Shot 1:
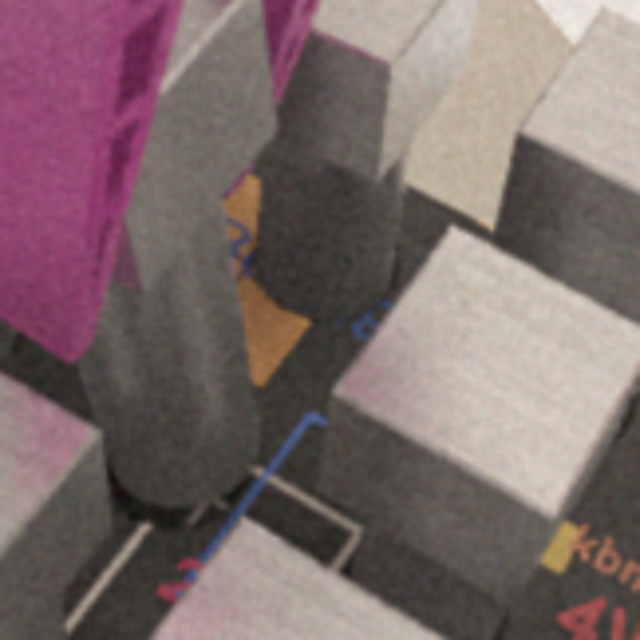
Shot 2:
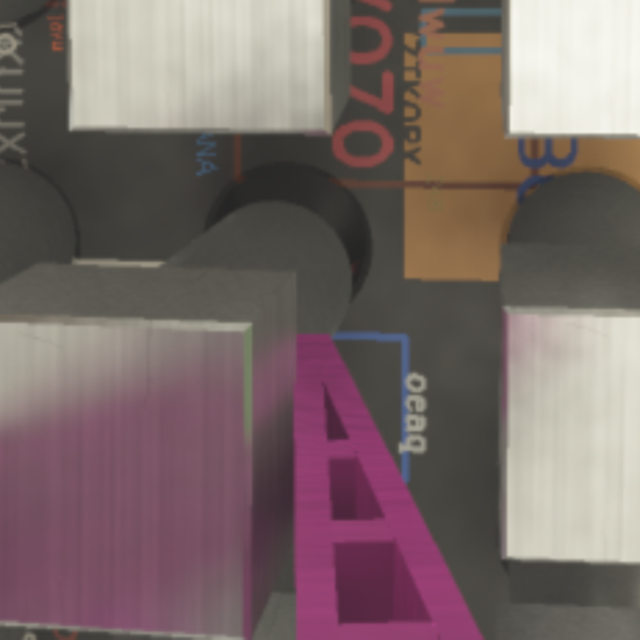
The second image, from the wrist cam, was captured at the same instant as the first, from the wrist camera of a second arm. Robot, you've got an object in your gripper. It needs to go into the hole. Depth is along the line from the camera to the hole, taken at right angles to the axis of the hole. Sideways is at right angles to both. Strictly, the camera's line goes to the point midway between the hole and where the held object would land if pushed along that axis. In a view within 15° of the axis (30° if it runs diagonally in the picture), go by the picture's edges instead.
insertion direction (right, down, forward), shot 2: [0.09, -0.11, 0.99]
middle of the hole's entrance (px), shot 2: (287, 245)
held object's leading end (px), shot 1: (183, 439)
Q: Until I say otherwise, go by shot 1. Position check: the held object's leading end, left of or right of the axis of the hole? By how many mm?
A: 1.4 mm right
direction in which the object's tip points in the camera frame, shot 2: [0.13, 0.00, 0.99]
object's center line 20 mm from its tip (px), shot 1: (161, 346)
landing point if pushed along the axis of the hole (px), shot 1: (184, 466)
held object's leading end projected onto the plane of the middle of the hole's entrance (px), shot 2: (282, 262)
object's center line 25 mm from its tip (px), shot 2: (229, 329)
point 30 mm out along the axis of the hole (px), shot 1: (168, 322)
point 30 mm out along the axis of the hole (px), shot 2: (248, 328)
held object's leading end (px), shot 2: (274, 280)
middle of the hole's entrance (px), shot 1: (173, 454)
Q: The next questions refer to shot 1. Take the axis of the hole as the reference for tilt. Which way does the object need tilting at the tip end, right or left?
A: Left
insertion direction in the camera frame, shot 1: [0.09, 0.50, 0.86]
